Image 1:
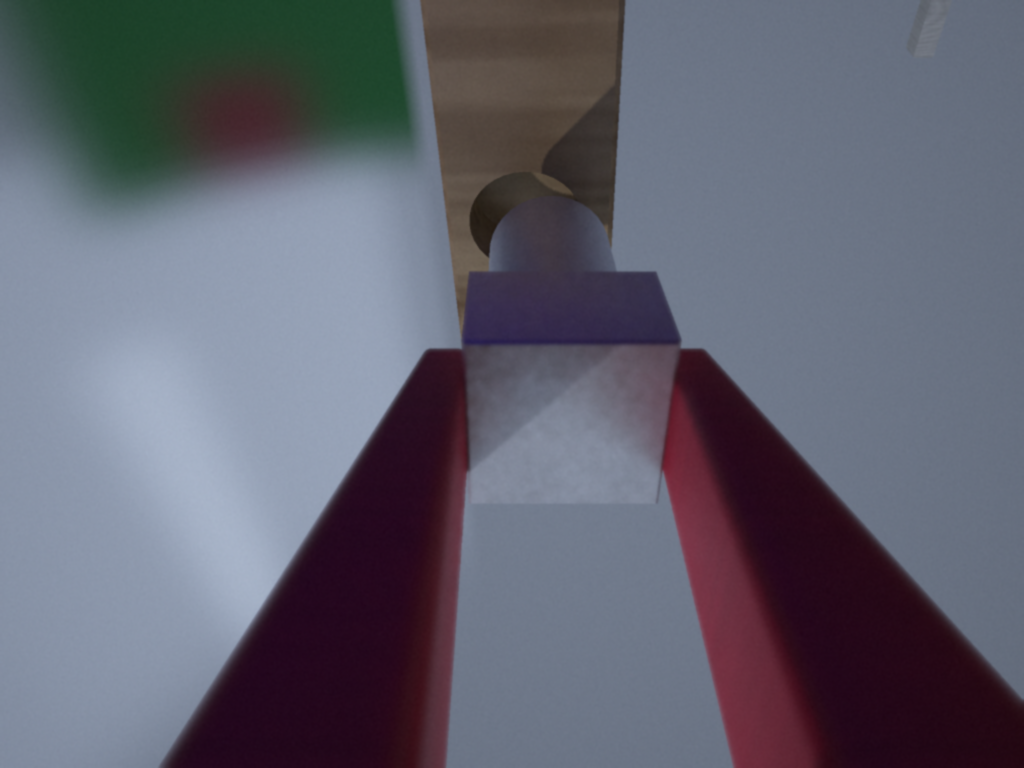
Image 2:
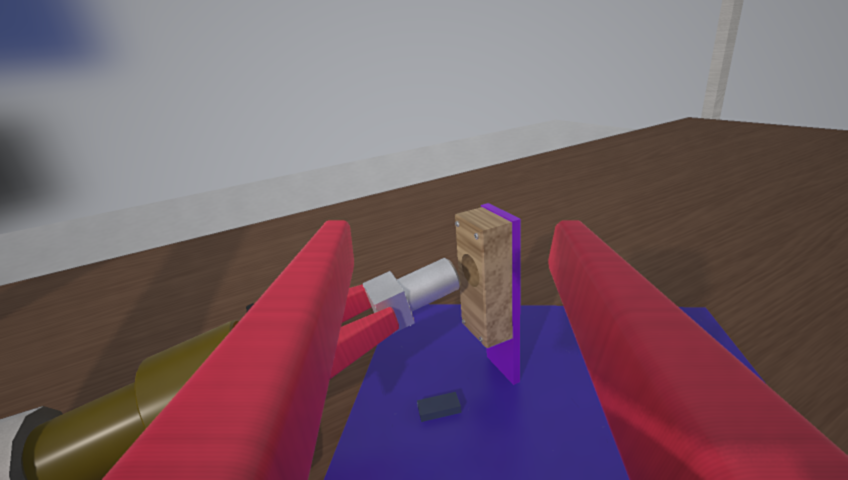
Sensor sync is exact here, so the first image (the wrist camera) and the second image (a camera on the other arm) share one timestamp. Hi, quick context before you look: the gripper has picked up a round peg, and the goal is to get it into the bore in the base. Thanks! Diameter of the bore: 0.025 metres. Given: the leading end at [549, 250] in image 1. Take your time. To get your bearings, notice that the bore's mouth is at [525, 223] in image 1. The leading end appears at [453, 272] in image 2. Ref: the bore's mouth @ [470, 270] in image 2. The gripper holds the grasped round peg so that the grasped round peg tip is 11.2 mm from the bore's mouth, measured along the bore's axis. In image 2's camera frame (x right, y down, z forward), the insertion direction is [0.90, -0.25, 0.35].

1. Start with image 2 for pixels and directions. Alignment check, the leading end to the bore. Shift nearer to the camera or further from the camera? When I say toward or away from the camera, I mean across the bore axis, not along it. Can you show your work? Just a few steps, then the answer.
Image 2: leading end at [453, 272], bore at [470, 270]
Image 1: leading end at [549, 250], bore at [525, 223]
Let g be the gap along the axis, d the offset away from image 2's camera, and s the offset downward in image 2
s ≈ -2.3 mm
In image 2 it looks 12.1 mm out along the axis: 0.91 g + 0.42 d = 12.1
In image 1 it looks 5.1 mm across the axis (right is positive): 0.81 d - 0.59 s = 5.1
Solving: g = 11.2 mm, d = 4.6 mm
So: nearer
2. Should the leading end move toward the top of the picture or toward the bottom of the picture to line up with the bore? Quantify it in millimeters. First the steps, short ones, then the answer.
Leading end at [453, 272], bore at [470, 270]
Gap along the axis ≈ 11.2 mm
Pushed straight in, it lands at [466, 268]
Its miss has a component of 3.2 px toward the top of the picture
Scale that way ≈ 1.39 px/mm
Offset = 3.2 / 1.39 = 2.3 mm
So: 2.3 mm down
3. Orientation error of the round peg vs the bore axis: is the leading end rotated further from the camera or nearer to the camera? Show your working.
If it were straight, the round peg would be seen about 67° from end-on
It's seen about 75° from end-on
Its rear end leans 75 - 67 = 8° further from the camera, so its leading end points nearer to the camera
So: nearer
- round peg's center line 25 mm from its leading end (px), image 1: [554, 306]
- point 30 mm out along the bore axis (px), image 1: [522, 308]
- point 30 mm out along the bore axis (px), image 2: [432, 282]
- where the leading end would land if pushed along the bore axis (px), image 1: [549, 221]
